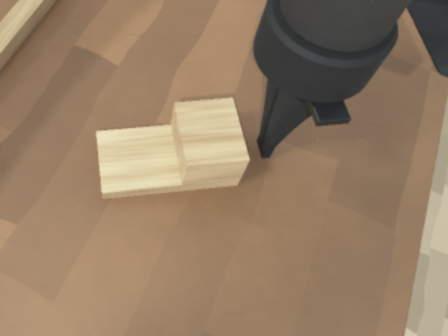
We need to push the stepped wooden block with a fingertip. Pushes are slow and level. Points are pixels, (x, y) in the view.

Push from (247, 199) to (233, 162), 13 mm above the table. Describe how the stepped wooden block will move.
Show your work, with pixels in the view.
In the view, it goes mostly up.
The center of mass is at (188, 148).
The push's line passes right of the center of mass.
Pushing up, right of the center of mass, turns it counterclockwise.
Answer: It slides, and turns counterclockwise by about 15° (seen from above).
